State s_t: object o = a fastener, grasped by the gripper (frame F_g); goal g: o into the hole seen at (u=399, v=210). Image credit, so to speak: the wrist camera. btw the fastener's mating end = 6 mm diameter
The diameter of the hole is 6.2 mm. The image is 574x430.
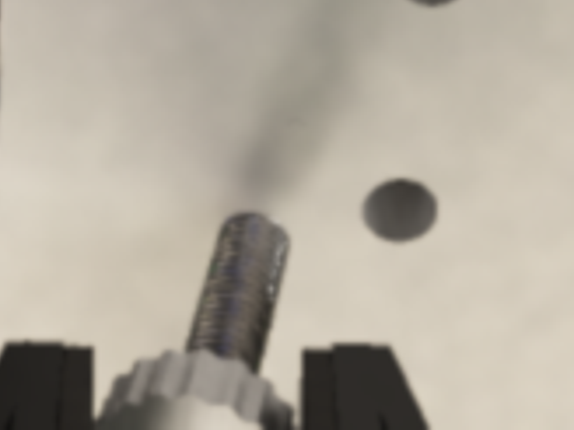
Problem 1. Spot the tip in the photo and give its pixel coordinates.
[255, 238]
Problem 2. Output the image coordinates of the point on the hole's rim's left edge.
[361, 214]
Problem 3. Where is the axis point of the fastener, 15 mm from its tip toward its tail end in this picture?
[218, 372]
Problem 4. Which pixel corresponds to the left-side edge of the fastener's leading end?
[219, 236]
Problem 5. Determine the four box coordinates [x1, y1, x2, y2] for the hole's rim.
[361, 178, 438, 242]
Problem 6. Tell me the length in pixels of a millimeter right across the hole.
12.3
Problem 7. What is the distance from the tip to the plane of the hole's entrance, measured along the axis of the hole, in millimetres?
2.8 mm
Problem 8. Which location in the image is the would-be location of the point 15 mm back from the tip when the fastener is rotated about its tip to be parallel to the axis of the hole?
[259, 376]
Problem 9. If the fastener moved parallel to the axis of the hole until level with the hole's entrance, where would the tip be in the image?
[254, 215]
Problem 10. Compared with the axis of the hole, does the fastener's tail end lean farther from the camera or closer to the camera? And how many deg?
closer, 1.4°
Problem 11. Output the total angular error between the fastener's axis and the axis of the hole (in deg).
11.4°
